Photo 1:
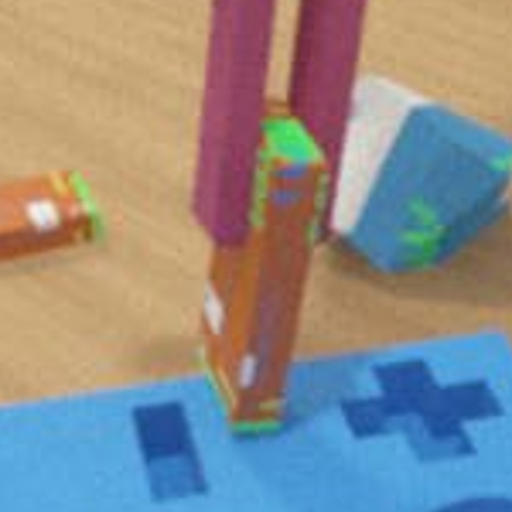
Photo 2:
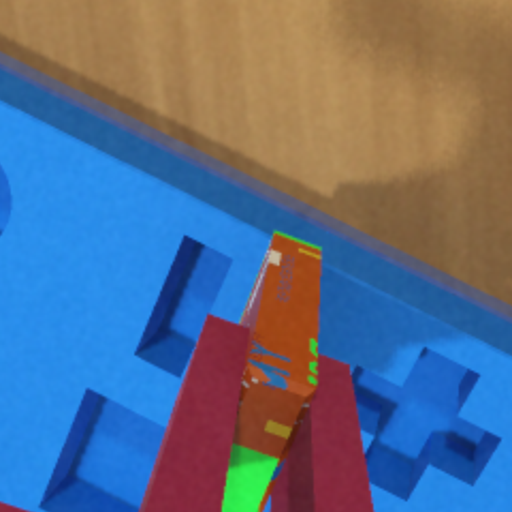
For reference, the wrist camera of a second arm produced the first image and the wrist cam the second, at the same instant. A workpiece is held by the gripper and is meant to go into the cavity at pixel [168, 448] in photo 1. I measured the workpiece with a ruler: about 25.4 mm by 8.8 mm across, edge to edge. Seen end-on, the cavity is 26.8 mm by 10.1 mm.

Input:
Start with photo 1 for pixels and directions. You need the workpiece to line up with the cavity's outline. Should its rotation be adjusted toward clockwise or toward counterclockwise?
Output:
It should be adjusted toward clockwise.
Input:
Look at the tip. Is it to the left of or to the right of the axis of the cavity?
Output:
Right
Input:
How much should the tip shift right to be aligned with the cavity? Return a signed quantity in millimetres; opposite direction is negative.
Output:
-12.9
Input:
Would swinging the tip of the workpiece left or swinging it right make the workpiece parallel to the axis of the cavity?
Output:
Right
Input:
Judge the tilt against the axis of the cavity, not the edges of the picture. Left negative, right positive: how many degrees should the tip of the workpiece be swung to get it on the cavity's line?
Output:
9.2°
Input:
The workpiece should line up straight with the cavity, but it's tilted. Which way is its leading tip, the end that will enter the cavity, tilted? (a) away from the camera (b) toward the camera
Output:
b
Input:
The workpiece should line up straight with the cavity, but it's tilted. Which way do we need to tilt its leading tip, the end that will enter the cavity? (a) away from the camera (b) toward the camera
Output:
a
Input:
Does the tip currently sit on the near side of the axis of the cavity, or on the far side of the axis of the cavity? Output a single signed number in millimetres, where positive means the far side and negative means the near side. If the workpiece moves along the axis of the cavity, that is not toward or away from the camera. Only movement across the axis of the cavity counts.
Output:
13.0
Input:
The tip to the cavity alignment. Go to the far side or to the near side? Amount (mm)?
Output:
13.0 mm to the near side
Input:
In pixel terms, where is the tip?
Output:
[235, 391]
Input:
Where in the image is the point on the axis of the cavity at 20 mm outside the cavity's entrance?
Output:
[162, 362]
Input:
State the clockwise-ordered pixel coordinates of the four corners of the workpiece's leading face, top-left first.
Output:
[202, 356], [235, 355], [270, 429], [234, 431]
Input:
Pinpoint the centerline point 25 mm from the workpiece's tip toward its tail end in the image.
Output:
[254, 280]
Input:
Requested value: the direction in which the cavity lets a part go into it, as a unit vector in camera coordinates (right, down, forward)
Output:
[0.03, 0.80, 0.60]
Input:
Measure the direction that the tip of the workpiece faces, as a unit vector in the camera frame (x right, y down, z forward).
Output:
[-0.13, 0.81, 0.57]
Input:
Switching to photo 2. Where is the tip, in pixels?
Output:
[273, 300]
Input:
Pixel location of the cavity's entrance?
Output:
[182, 308]
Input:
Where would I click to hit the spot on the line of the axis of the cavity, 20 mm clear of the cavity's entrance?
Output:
[145, 346]
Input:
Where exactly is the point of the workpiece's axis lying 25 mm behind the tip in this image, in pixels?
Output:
[263, 360]
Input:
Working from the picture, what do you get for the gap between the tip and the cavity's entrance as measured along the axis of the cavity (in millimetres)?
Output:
2.2
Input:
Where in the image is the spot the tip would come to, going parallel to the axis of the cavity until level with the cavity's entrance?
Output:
[276, 296]
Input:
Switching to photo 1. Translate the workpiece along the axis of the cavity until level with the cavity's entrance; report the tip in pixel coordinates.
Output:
[235, 400]
